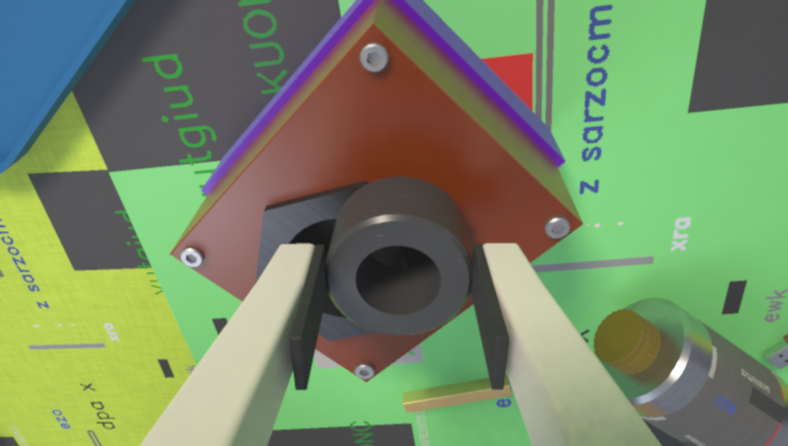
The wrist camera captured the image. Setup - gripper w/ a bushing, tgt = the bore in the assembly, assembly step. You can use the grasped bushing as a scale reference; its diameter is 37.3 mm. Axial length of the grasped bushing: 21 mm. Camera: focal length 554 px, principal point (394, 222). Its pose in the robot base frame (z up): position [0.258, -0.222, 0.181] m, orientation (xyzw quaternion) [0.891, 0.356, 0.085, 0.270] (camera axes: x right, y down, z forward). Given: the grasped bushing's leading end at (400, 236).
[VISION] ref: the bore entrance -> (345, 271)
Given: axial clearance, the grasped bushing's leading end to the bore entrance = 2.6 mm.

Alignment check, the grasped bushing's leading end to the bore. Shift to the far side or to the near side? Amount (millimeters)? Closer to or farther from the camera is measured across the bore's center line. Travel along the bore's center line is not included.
far side, 16.7 mm
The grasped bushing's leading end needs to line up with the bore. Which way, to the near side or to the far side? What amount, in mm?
far side, 16.7 mm
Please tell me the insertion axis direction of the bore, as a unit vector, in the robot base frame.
[0.00, 0.00, -1.00]
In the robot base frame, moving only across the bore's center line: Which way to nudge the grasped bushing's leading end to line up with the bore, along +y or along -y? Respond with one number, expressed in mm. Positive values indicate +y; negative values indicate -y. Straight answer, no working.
-22.2
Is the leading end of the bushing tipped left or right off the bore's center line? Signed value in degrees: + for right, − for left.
0
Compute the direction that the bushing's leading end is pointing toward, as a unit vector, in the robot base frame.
[0.03, -0.03, -1.00]
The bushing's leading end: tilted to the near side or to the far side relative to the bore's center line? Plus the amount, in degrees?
far side, 2°
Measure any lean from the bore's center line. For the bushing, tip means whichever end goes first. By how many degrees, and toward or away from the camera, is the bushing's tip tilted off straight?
2 degrees, away from the camera.
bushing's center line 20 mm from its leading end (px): (398, 278)
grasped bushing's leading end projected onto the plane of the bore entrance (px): (401, 231)
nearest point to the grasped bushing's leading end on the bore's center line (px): (344, 276)
